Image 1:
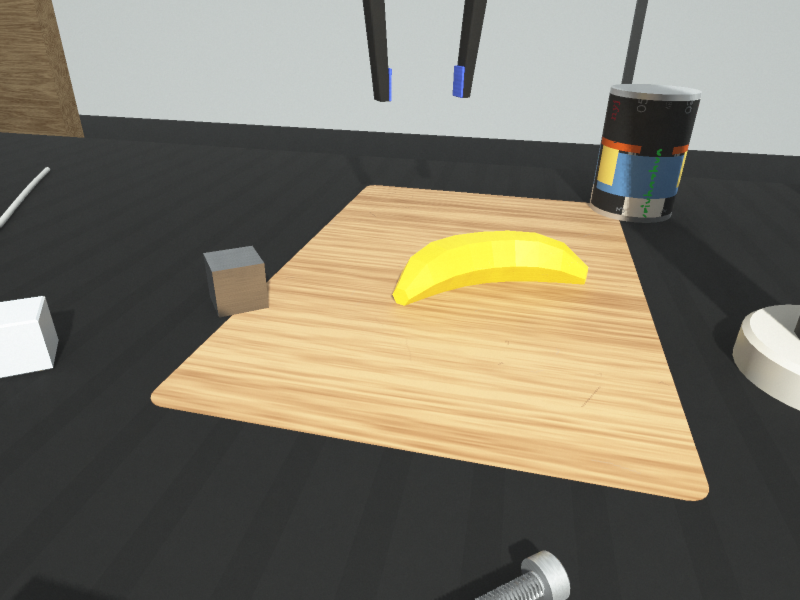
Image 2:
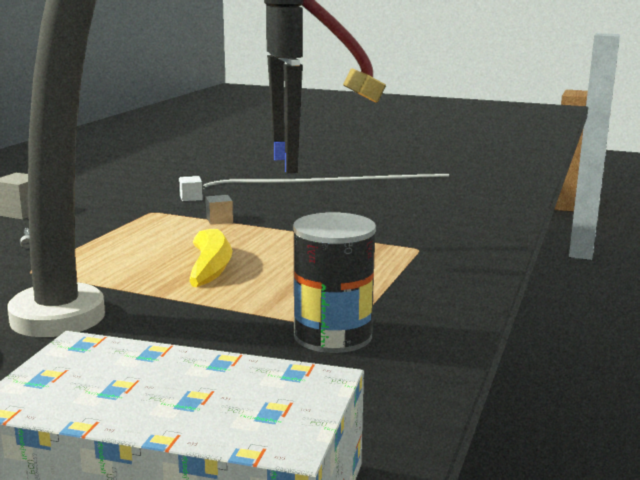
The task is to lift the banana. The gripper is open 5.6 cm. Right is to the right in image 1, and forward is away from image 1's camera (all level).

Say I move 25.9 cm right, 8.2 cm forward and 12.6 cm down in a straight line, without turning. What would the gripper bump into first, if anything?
The can
